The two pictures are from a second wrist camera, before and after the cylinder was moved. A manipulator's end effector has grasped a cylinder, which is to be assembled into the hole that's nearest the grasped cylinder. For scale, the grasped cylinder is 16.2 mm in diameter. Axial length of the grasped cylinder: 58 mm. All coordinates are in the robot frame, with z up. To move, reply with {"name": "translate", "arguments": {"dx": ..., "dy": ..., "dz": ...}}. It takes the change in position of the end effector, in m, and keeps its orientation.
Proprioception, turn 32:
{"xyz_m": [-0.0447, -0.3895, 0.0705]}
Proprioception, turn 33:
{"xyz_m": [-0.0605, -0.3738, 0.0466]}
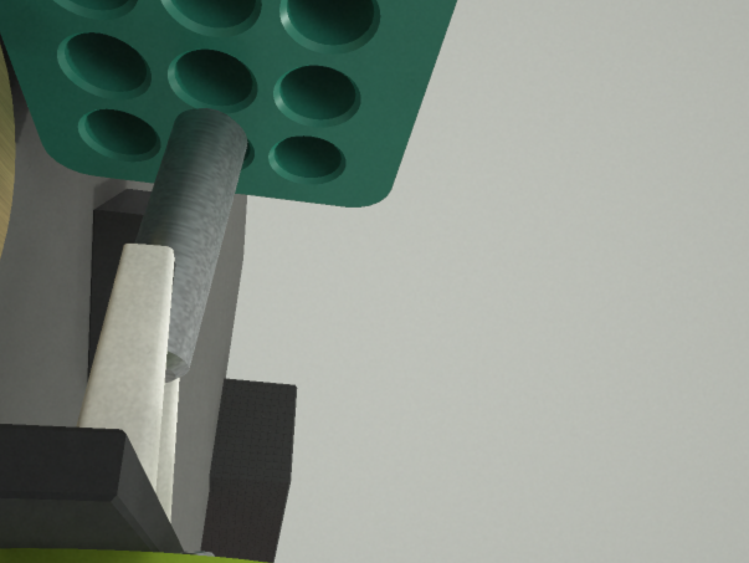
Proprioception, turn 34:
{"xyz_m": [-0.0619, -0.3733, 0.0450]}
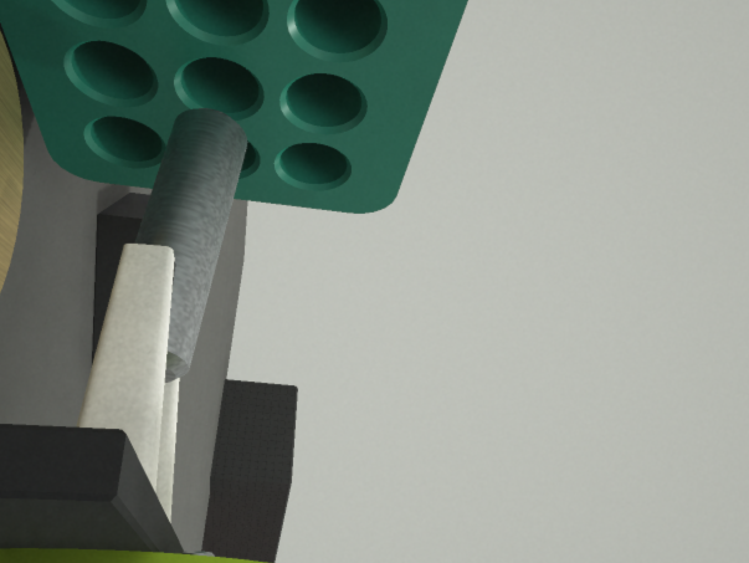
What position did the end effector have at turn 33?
[-0.0605, -0.3738, 0.0466]
